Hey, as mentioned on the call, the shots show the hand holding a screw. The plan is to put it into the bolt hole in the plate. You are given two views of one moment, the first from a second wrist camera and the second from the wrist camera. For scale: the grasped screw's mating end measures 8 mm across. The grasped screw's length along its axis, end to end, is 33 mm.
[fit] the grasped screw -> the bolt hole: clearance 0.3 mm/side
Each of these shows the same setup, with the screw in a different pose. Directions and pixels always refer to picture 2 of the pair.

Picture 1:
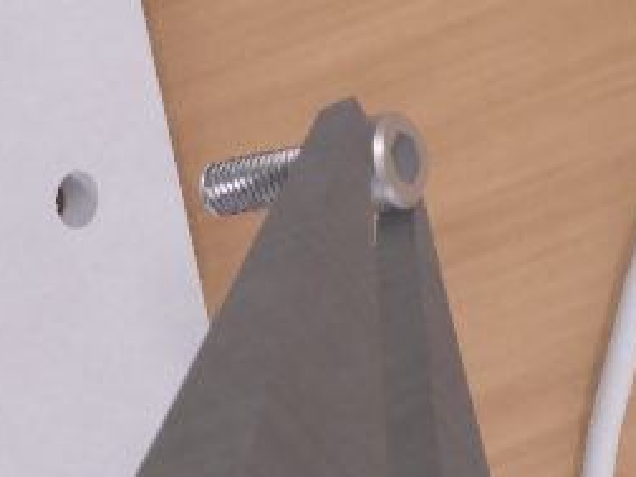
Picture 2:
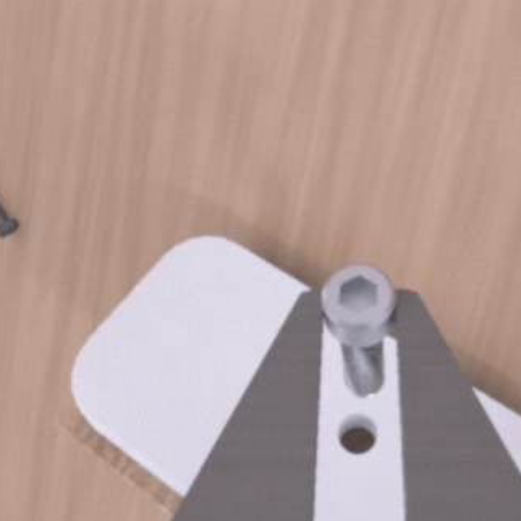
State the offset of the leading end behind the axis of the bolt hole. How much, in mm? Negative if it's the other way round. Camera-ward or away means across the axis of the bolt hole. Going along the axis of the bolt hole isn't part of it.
0.7
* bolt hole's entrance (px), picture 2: (357, 433)
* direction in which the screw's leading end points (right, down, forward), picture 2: [0.04, 0.70, 0.71]
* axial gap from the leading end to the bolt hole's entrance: 27.5 mm

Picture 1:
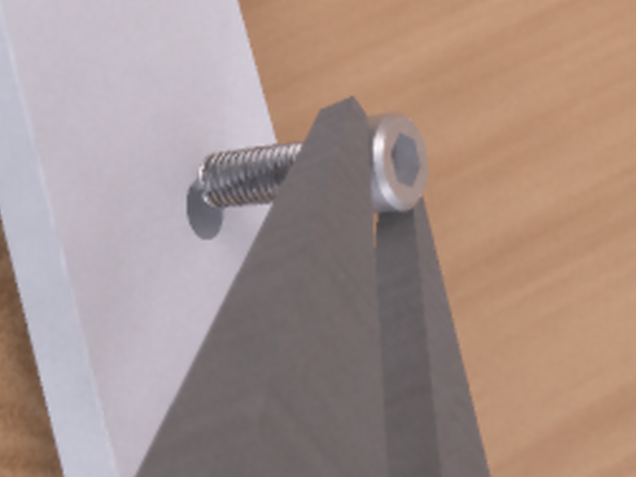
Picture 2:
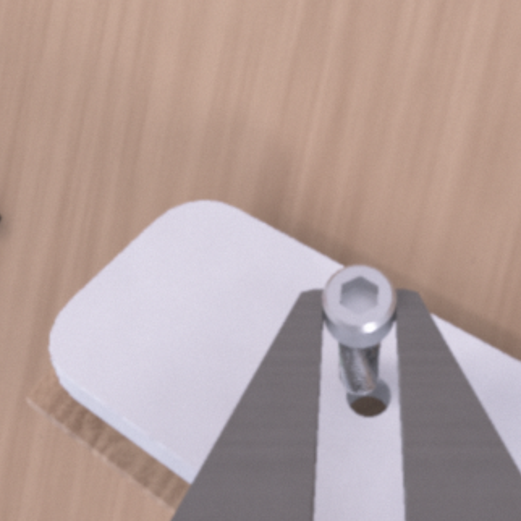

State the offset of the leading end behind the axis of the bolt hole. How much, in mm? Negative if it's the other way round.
3.2
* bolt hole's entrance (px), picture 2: (368, 395)
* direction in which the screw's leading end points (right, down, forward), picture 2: [0.00, 0.68, 0.73]
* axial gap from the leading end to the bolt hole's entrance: 1.7 mm

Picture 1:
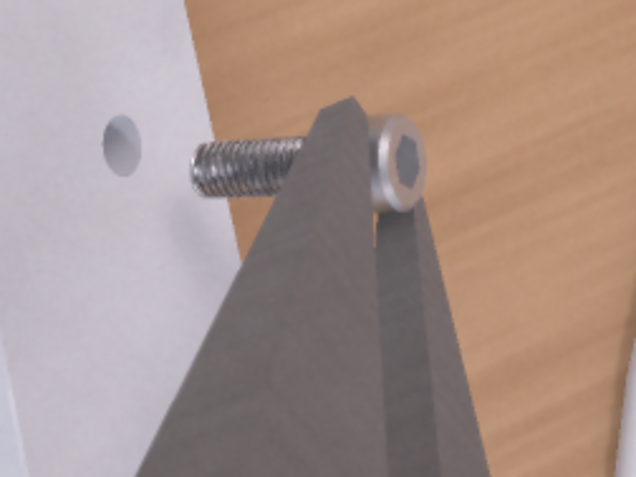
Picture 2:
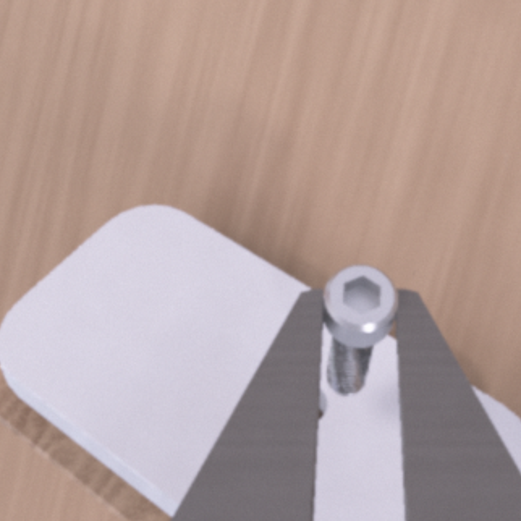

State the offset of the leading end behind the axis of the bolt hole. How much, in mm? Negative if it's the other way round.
0.8
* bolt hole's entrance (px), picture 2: (306, 403)
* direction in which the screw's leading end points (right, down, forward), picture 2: [-0.09, 0.69, 0.72]
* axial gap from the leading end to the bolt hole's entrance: 9.9 mm

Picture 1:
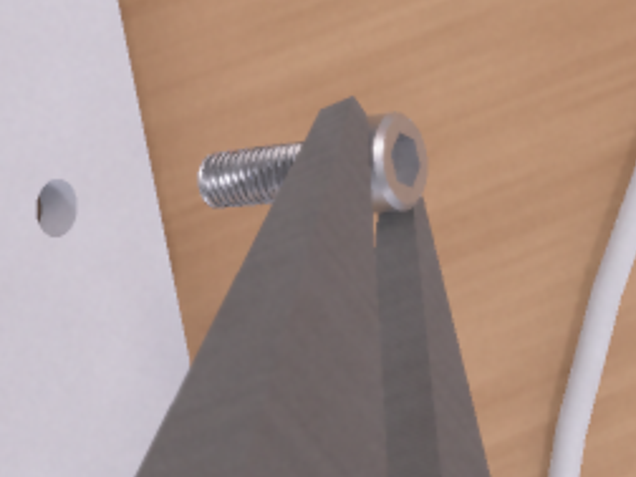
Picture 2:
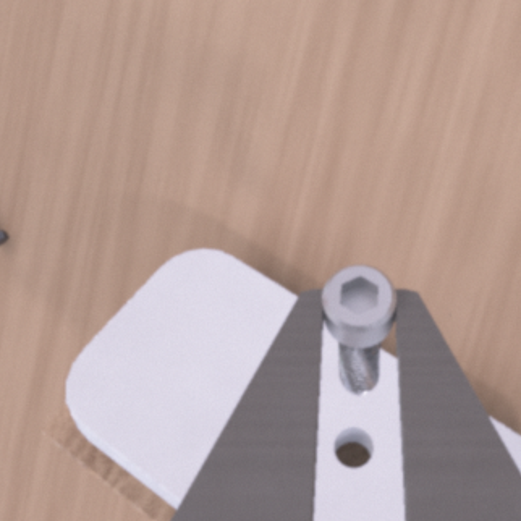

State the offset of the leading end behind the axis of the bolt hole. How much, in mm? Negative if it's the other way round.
2.2
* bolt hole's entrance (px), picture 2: (353, 447)
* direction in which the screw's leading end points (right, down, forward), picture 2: [0.00, 0.68, 0.73]
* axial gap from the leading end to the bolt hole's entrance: 29.9 mm

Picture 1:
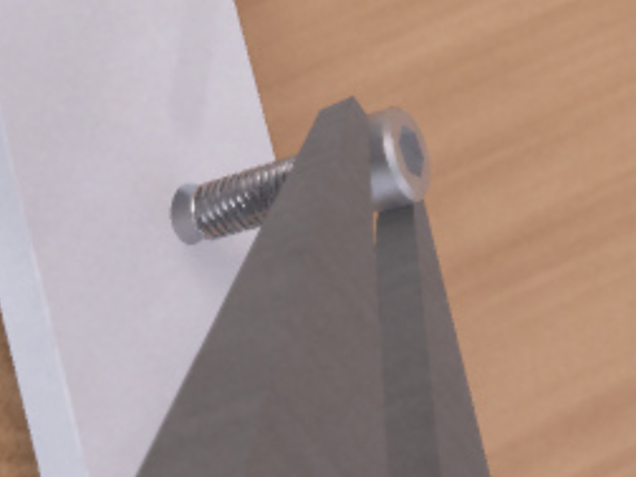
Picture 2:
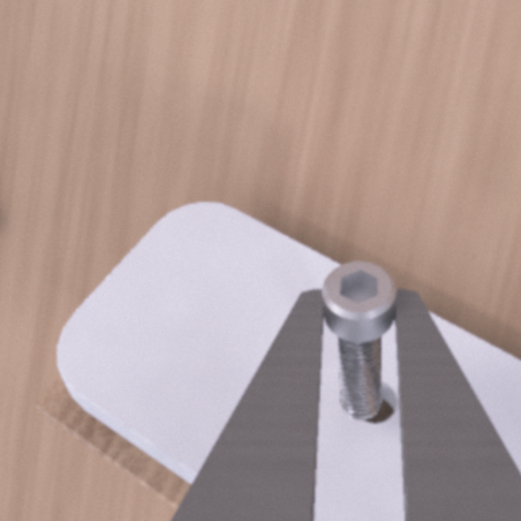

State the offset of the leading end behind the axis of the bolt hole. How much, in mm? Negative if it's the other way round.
-2.9
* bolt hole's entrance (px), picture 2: (375, 401)
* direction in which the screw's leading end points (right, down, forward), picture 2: [0.01, 0.82, 0.57]
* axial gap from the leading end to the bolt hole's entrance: 6.2 mm

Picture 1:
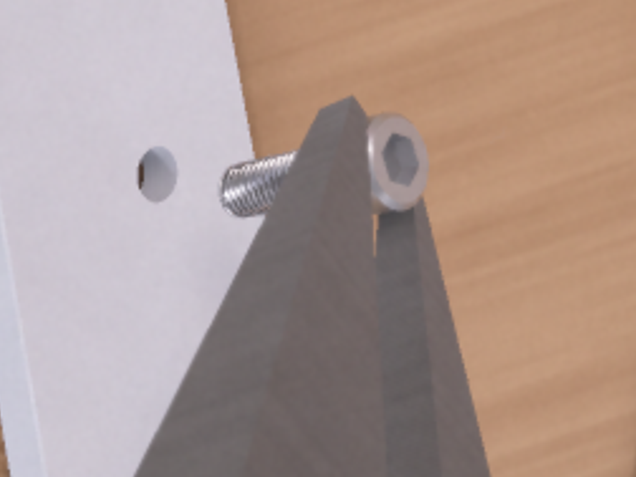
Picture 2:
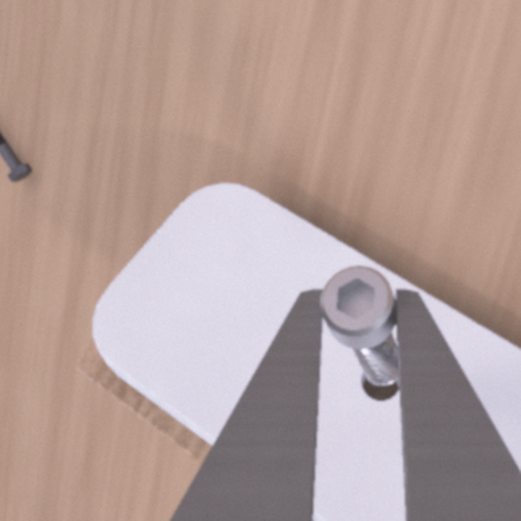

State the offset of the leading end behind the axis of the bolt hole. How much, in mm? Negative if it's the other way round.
-3.7
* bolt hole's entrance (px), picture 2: (380, 380)
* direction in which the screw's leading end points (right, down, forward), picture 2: [0.16, 0.62, 0.77]
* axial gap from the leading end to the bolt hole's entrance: 19.8 mm
